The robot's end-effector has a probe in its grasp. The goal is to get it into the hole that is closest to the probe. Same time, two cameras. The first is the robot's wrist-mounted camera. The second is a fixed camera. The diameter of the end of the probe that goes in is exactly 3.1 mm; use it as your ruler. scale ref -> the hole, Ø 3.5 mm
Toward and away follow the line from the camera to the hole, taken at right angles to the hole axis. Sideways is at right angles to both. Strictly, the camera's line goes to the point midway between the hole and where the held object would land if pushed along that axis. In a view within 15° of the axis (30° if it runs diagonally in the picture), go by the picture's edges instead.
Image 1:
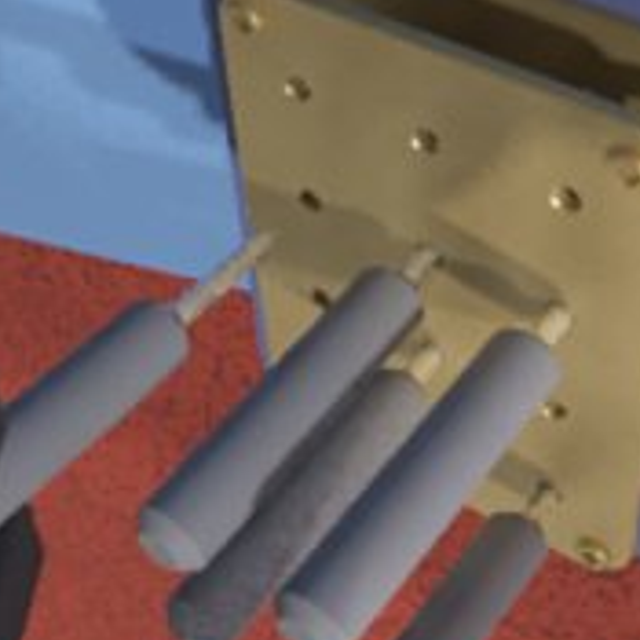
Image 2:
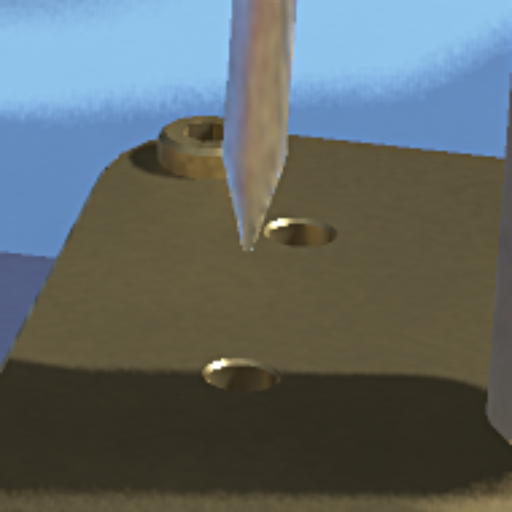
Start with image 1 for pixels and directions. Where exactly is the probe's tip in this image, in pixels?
(278, 230)
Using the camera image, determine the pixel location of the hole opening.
(309, 200)
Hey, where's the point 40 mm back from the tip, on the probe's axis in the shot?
(64, 411)
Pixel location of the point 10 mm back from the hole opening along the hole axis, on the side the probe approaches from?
(263, 246)
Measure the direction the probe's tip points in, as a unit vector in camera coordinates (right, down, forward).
[0.53, -0.46, 0.71]
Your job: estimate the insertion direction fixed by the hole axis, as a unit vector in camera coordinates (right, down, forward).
[0.54, -0.54, 0.65]
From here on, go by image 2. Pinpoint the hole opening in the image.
(241, 375)
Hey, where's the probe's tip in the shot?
(247, 250)
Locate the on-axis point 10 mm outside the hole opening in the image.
(250, 188)
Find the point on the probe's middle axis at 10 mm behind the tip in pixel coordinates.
(261, 51)
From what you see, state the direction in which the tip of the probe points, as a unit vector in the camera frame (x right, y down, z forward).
[-0.08, 0.92, 0.39]
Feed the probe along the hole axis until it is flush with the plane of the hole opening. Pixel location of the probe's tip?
(241, 374)
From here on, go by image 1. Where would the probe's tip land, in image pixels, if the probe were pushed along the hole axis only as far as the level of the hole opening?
(309, 200)
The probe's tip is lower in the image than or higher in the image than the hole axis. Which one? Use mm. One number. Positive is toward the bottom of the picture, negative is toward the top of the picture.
0
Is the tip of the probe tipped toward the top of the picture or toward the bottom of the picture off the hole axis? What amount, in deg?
down, 3.3 degrees
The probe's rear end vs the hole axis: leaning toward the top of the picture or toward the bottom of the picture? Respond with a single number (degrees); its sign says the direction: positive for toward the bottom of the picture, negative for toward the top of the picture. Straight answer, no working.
-3.3
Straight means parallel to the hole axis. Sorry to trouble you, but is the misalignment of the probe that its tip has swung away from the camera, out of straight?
Yes
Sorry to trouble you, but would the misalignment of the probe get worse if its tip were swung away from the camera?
Yes
